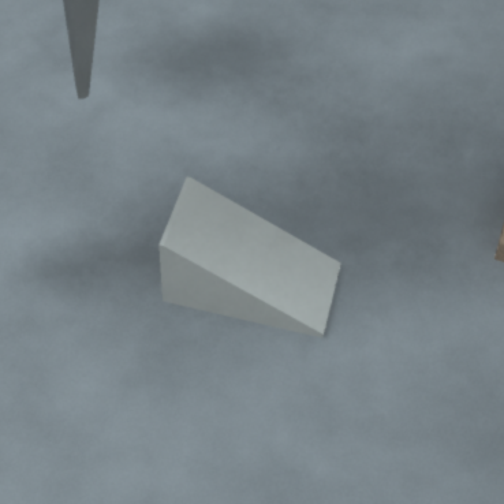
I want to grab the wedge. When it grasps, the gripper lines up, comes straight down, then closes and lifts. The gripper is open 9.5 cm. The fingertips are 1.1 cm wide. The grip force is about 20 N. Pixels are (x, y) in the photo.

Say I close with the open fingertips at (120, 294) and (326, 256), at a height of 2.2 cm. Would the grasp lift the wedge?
No
